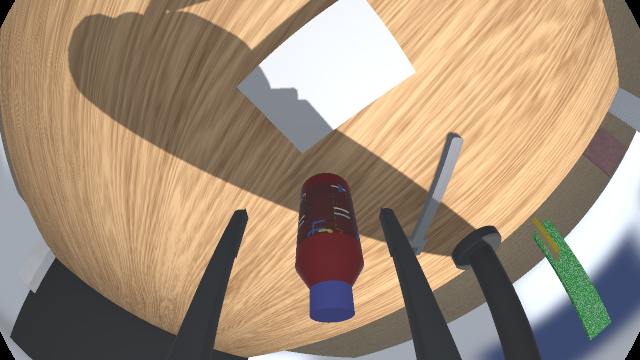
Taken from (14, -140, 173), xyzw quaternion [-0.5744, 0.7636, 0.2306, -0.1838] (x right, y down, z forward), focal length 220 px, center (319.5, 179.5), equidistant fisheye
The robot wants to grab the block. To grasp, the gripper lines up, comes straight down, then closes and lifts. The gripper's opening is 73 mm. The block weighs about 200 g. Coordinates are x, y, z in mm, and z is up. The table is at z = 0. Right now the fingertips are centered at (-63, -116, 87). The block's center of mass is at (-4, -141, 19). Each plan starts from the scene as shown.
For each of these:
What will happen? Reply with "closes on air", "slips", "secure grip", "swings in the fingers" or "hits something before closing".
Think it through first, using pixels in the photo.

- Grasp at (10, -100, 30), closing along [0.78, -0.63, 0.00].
Open fingertips: (242, 121) and (278, 19)
Their height above the table: 30 mm
Way in: clear.
The fingers overlap it by 7 mm from their tips.
They meet a corner or a slope.
That's too steep for friction to hold.
Answer: slips

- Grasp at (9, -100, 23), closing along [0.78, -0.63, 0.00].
Open fingertips: (246, 119) and (280, 22)
Their height above the table: 23 mm
Way in: clear.
The fingers overlap it by 14 mm from their tips.
They meet a corner or a slope.
That's too steep for friction to hold.
Answer: slips

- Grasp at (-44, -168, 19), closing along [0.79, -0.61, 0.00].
Open fingertips: (354, 155) and (397, 72)
Their height above the table: 19 mm
Way in: a finger hits the block at (402, 72).
Answer: hits something before closing
